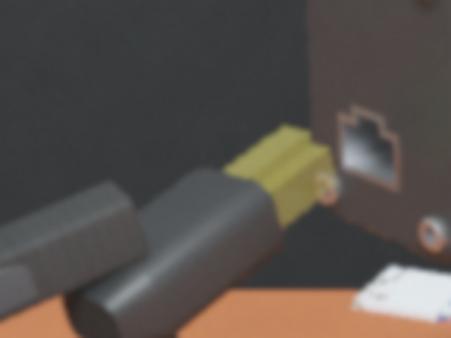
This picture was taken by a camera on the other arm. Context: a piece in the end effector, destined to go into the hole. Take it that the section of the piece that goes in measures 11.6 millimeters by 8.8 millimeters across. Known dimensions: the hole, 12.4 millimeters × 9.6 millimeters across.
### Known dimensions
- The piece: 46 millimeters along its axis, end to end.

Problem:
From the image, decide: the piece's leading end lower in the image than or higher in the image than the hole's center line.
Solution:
Higher

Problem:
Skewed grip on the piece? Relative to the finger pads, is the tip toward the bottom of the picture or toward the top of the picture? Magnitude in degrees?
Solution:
Down, 1°

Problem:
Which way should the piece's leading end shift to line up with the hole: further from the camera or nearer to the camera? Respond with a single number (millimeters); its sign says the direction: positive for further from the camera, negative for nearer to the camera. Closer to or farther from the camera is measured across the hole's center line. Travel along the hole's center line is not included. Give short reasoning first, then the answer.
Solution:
Tip at (305, 158), hole at (369, 152)
Gap along the axis ≈ 10.3 mm
Pushed straight in, it lands at (357, 142)
Its miss has a component of 7.7 px further from the camera
Scale that way ≈ 3.7 px/mm
Offset = 7.7 / 3.7 = 2.1 mm
So: -2.1

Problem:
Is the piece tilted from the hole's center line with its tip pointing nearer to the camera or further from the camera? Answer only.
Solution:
Further

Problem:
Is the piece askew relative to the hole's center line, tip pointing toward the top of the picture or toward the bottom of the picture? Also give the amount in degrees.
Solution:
Up, 16°

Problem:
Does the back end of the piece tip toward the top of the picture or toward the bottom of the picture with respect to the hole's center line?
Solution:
Down

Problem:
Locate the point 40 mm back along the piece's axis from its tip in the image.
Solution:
(122, 299)

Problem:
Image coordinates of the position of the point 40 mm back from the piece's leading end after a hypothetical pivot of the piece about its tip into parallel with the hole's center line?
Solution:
(76, 230)
